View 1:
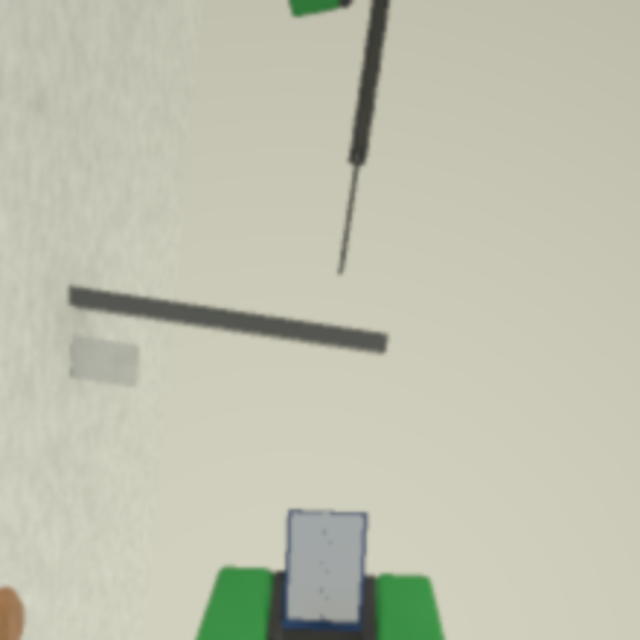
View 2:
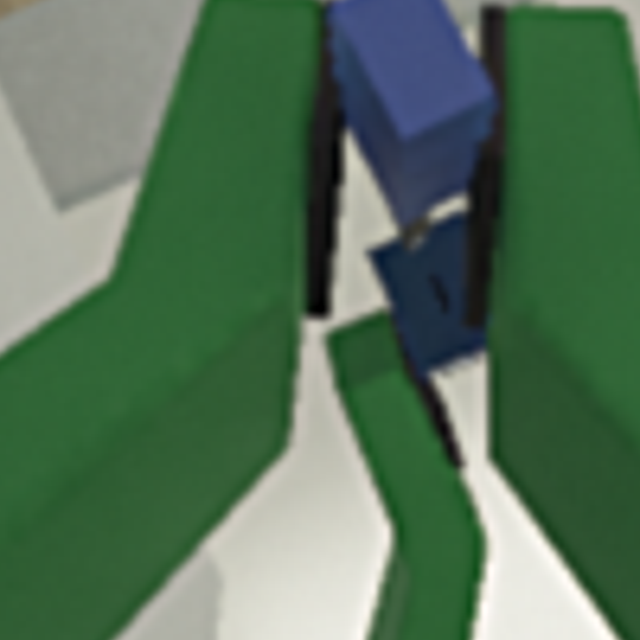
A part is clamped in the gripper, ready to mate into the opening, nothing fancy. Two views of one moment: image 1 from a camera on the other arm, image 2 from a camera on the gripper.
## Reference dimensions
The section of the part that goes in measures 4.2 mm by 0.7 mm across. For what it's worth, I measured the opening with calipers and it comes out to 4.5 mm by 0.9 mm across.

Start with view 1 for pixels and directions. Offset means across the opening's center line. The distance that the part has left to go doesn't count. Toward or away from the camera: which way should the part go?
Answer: Toward the camera
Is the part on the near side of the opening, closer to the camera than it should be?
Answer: No
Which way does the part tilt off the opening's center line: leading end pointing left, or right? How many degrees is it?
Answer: 6° left
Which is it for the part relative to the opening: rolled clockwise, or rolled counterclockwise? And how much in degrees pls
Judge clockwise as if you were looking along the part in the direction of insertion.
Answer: Hard to tell from this view: probably between 24° clockwise and 11° counterclockwise. I'd look again from closer, or from another side.
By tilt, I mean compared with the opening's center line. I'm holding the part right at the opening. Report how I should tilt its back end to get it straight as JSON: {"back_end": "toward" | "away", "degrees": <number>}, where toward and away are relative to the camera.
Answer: {"back_end": "toward", "degrees": 2}
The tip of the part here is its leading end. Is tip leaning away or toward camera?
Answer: toward
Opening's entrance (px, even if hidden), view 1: [327, 512]
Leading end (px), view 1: [341, 270]
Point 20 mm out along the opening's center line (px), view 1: [335, 359]
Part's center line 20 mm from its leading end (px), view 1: [364, 110]
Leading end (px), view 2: [401, 231]
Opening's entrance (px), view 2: [440, 293]
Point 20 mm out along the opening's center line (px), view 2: [428, 283]
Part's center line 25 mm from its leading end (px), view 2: [404, 180]
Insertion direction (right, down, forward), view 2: [0.12, 0.06, 0.99]
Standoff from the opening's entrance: 32 mm
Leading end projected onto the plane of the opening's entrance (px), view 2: [425, 255]
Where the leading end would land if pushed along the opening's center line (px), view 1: [328, 513]
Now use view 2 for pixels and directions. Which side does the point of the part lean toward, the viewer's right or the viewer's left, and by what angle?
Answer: The viewer's left, 5°
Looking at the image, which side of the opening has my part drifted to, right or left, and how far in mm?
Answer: Left, 1 mm
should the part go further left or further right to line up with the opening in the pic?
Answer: further right
